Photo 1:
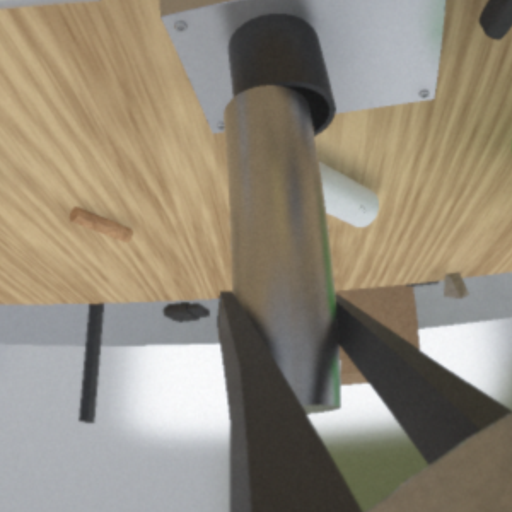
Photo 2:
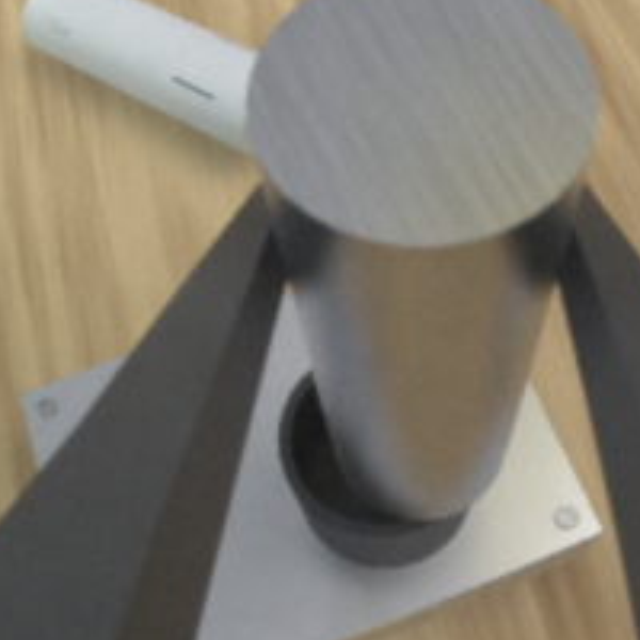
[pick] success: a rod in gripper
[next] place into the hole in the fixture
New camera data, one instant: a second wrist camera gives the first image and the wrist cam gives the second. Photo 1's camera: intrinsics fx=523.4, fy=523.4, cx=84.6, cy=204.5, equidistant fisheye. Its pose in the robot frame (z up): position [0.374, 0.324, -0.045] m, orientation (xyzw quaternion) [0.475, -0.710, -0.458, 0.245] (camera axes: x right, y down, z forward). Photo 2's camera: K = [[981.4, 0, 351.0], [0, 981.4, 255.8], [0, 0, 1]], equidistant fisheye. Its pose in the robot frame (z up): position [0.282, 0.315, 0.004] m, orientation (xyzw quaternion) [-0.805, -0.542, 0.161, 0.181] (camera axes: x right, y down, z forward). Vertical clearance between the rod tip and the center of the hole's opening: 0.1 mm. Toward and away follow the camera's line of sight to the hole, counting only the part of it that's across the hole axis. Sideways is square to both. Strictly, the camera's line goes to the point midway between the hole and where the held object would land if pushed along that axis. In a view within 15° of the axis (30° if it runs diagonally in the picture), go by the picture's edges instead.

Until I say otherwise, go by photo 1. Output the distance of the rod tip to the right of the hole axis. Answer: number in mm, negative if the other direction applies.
-6
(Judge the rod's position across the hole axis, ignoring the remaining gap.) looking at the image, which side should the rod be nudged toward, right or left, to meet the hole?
right
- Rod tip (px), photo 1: [266, 114]
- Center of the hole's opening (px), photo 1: [285, 115]
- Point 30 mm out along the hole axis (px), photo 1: [297, 198]
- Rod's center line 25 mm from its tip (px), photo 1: [274, 182]
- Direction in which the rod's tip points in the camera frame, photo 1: [0.09, -0.88, 0.46]
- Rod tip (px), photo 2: [420, 436]
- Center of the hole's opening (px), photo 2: [380, 436]
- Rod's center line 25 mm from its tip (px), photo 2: [421, 382]
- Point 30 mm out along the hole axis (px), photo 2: [372, 369]
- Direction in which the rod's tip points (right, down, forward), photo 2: [0.06, 0.46, 0.88]
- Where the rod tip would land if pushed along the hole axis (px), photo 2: [420, 436]
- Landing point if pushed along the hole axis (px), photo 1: [266, 113]
